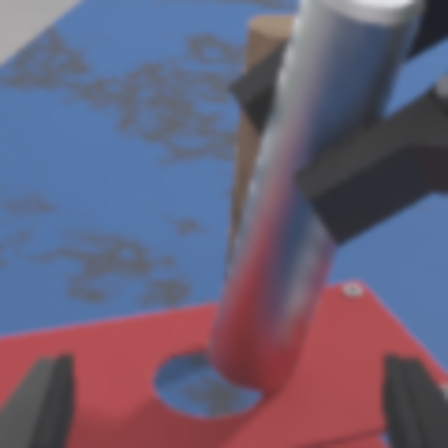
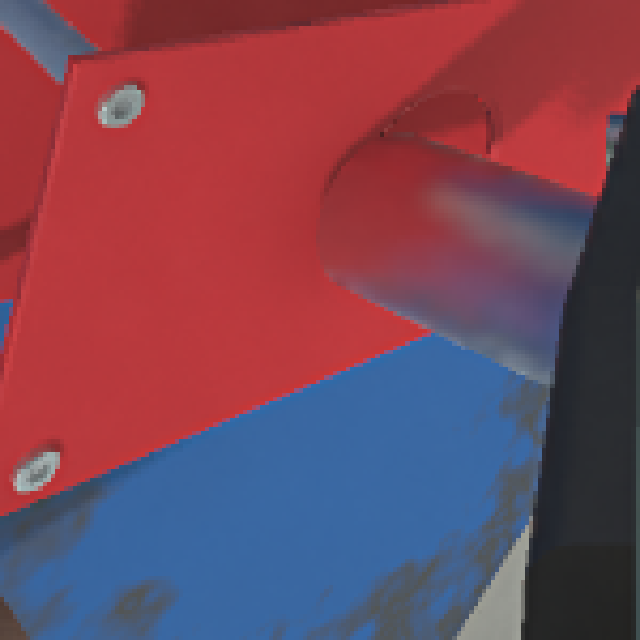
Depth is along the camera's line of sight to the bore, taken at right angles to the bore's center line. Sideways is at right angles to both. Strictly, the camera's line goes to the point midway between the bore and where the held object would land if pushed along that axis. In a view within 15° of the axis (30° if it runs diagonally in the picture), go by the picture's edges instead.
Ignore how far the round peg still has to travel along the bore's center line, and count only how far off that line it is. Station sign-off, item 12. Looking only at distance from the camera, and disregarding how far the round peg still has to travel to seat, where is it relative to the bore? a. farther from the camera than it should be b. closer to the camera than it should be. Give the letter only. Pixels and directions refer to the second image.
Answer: b
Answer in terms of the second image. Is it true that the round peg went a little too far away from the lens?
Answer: No
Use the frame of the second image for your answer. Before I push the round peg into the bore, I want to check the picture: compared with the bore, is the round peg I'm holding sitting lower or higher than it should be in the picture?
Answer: lower
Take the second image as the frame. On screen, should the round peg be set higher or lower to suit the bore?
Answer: higher
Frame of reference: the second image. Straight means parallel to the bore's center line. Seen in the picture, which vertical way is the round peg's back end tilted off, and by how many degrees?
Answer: Up, 11°
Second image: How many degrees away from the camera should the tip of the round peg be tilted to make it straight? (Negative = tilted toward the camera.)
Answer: -10°
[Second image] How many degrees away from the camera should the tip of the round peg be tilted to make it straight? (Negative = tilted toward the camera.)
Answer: -10°
